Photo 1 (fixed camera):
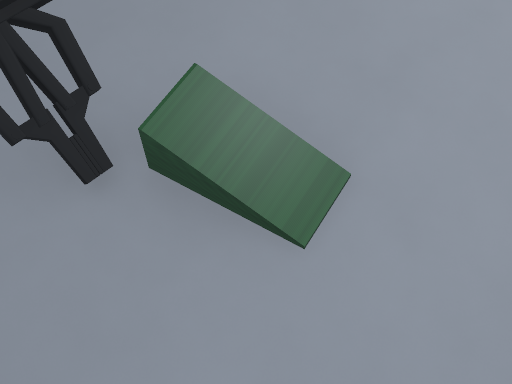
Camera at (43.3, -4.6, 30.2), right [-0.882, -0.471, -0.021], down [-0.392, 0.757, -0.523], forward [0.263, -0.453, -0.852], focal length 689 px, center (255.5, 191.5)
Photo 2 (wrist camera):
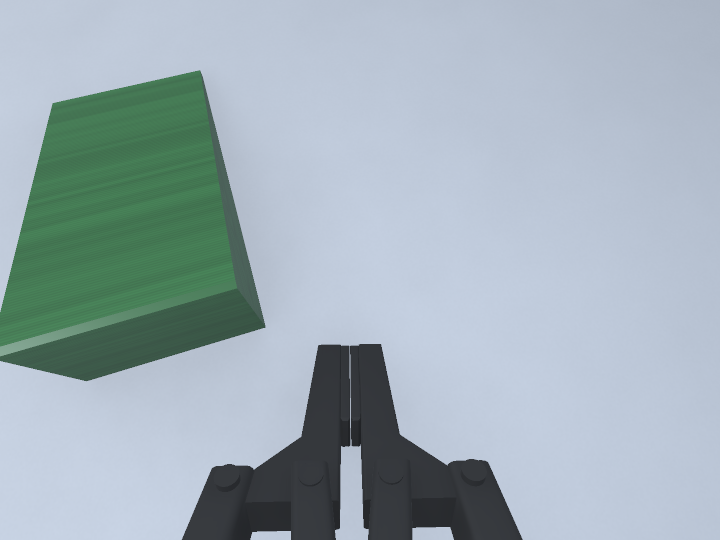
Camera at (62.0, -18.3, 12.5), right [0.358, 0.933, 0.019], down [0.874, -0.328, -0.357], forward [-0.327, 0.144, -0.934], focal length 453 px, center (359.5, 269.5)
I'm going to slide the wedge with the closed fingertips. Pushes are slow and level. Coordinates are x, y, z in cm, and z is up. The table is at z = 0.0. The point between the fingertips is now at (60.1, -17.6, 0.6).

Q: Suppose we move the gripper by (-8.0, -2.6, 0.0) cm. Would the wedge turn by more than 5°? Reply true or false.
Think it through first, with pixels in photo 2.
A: The push goes from (349, 358) to (182, 148).
In photo 2, it goes mostly up.
The center of mass is at (142, 228). Projected to the push's height, it's at (151, 237).
The push's line passes right of the center of mass.
Pushing up, right of the center of mass, turns it counterclockwise.
Answer: true

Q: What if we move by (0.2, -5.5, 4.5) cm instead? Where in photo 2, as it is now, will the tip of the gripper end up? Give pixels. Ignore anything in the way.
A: (13, 448)
